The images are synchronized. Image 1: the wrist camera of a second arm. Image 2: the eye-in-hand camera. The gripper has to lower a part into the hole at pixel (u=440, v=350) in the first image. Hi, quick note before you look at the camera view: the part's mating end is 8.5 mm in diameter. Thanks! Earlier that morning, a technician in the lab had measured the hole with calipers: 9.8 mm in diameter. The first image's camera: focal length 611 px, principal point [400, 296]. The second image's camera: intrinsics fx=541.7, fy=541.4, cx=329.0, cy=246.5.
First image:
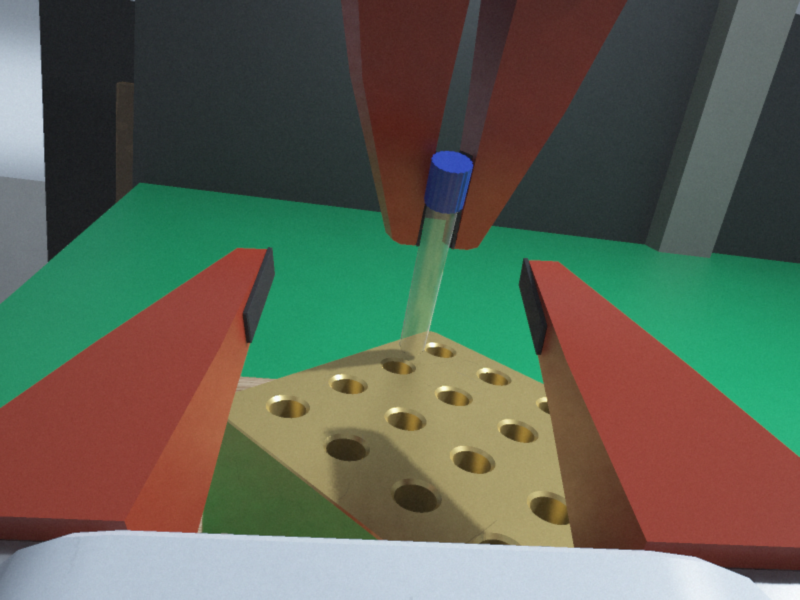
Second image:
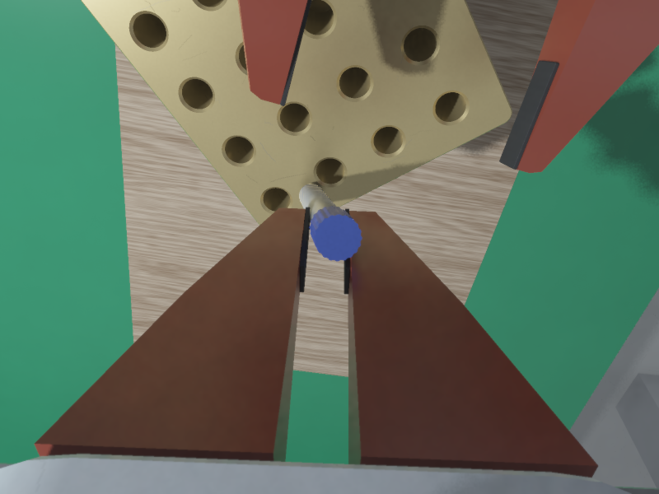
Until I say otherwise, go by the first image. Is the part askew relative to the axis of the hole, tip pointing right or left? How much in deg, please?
2° left
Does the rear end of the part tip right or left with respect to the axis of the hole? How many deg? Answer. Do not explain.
2° right
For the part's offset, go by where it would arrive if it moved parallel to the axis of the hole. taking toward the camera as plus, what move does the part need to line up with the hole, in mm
-9.1 mm
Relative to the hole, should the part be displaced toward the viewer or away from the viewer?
Away from the viewer
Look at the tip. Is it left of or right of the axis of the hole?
Left
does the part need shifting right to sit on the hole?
yes
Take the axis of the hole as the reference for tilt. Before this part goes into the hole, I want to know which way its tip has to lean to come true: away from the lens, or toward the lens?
Toward the lens
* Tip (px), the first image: [411, 347]
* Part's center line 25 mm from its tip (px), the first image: [423, 292]
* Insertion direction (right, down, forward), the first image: [-0.16, 0.93, 0.34]
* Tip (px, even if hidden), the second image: [311, 195]
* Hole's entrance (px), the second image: [276, 201]
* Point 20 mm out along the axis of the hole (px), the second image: [270, 232]
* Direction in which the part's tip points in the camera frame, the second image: [-0.12, -0.23, 0.97]
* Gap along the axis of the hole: 3.1 mm
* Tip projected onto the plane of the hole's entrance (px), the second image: [311, 191]
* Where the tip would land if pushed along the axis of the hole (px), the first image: [410, 355]
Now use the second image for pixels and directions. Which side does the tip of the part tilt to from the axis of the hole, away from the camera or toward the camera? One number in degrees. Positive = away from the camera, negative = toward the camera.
23
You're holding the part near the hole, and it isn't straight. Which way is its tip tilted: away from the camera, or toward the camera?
away
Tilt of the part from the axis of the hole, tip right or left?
Left
